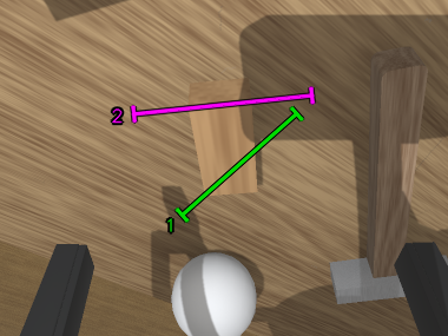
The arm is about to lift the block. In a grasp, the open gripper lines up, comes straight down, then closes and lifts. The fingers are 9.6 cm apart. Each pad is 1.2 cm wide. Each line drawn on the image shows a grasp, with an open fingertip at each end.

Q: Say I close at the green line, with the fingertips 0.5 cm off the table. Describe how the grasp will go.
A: It slips out as the fingers close.
